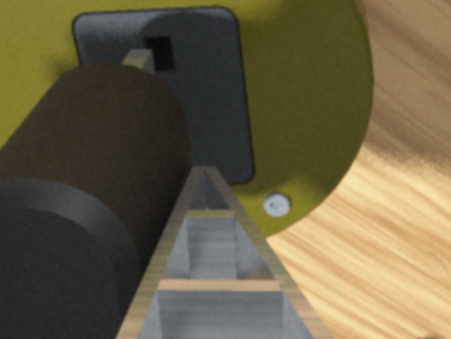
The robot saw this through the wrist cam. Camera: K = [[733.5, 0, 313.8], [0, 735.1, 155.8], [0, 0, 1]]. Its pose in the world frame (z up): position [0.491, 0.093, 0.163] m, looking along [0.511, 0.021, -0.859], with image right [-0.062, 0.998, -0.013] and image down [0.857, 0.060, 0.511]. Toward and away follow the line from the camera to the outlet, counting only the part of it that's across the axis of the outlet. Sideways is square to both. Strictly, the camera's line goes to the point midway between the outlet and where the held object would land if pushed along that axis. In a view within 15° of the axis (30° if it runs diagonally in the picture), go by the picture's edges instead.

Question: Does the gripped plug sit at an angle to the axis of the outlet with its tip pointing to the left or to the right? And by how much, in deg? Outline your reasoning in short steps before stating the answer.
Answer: Tip at (149, 114)
50 mm back along its center line: (69, 276)
If it were straight, that would be at (77, 278)
The difference has a component of 7.5 px to the left
At about 7.27 px/mm, that's 7.5 / 7.27 = 1.0 mm
Its tail end leans asin(1.0 / 50) = 1° that way, so its tip points to the right
=> 1° right
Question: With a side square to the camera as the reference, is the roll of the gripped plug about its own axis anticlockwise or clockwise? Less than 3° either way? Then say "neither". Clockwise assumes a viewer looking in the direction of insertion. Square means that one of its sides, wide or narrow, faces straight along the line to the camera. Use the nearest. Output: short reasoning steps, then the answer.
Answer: Across its tip, its midline runs from (139, 114) to (159, 114)
Square to the camera, that would run from (140, 110) to (159, 119)
So it's rolled about 28° anticlockwise
=> anticlockwise
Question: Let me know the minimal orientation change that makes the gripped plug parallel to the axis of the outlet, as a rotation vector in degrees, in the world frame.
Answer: [-1, 0, 0]
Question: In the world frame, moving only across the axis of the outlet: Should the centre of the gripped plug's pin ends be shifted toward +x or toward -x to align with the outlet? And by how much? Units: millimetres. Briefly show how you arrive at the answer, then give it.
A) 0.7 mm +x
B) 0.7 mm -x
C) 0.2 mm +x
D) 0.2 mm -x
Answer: Move to the right ≈ 2.6 mm, along [0.38, 0.92, 0.00]
Move away from the viewer ≈ -0.3 mm, along [0.92, -0.38, 0.00]
x: 2.6 × 0.38 + -0.3 × 0.92 = 0.7 mm
=> A
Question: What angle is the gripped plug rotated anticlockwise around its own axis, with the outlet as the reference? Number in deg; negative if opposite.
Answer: -4
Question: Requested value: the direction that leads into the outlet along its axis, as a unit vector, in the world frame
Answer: [0.00, 0.00, -1.00]
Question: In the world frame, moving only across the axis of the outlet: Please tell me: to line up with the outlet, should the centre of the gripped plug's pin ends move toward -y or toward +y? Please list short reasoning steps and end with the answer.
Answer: Move to the right ≈ 2.6 mm, along [0.38, 0.92, 0.00]
Move away from the viewer ≈ -0.3 mm, along [0.92, -0.38, 0.00]
y: 2.6 × 0.92 + -0.3 × -0.38 = 2.5 mm
=> +y
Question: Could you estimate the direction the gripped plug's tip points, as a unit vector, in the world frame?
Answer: [0.00, 0.02, -1.00]
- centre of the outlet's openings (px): (168, 104)
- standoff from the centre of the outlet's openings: 6.4 mm
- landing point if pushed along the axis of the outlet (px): (156, 100)
